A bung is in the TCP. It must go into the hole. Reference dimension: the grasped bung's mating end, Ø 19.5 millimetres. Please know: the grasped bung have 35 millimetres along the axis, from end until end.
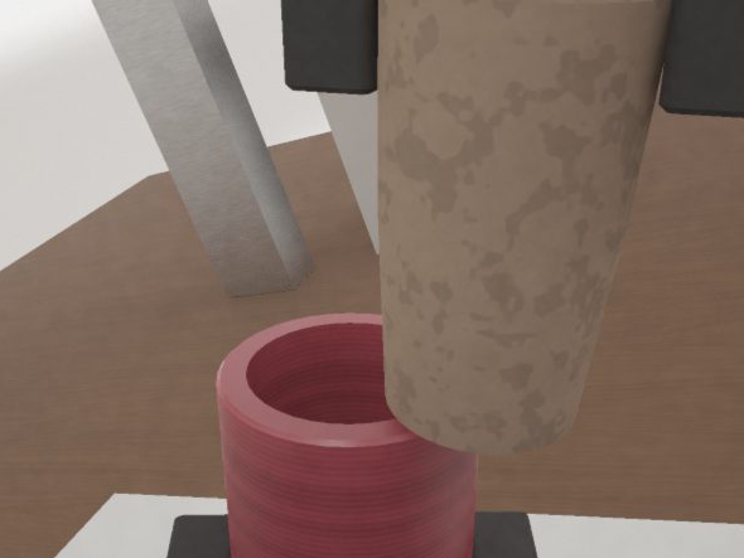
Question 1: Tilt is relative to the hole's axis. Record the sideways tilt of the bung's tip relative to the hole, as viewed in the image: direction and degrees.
Left, 2°

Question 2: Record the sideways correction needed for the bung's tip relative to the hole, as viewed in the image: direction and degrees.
Right, 2°

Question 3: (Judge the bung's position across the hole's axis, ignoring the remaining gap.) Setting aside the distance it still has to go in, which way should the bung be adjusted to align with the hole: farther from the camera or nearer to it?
Farther

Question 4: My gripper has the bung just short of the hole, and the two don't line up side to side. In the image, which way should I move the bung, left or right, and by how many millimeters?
Left, 12.2 mm

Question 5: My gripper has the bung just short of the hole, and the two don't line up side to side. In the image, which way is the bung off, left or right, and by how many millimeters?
Right, 12.2 mm

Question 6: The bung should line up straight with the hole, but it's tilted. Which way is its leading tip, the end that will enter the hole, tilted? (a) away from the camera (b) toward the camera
a

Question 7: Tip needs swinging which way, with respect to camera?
Toward the camera.

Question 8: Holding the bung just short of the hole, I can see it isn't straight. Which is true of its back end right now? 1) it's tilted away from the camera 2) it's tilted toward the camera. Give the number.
2
